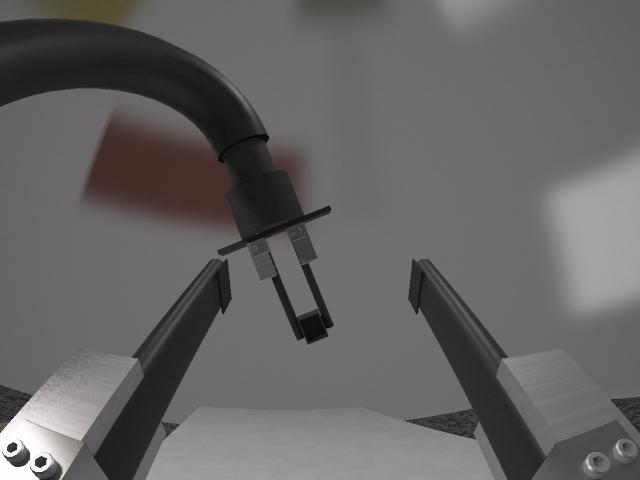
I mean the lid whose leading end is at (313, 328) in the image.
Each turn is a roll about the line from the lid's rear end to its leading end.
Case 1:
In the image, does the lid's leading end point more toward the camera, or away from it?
toward
